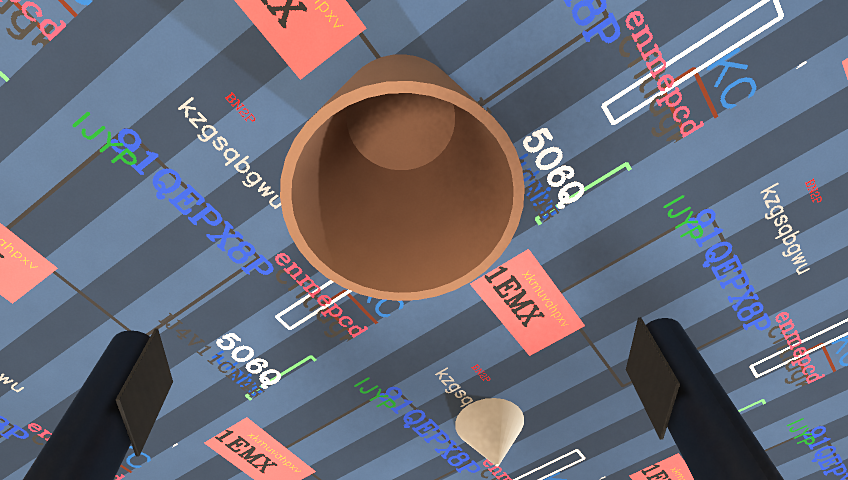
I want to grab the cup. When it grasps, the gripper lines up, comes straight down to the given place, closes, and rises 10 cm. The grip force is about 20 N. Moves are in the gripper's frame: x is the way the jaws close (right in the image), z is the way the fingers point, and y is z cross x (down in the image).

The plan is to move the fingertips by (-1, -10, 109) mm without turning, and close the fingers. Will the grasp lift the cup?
Yes.

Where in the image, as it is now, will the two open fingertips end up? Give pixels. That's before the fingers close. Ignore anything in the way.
(256, 138) and (535, 135)

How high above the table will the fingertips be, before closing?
41 mm

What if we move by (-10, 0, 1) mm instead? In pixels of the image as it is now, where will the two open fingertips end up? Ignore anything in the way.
(120, 352) and (584, 341)

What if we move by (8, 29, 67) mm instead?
(271, 287) and (571, 281)

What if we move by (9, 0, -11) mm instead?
(194, 390) and (693, 376)

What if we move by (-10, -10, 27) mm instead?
(152, 252) and (563, 244)
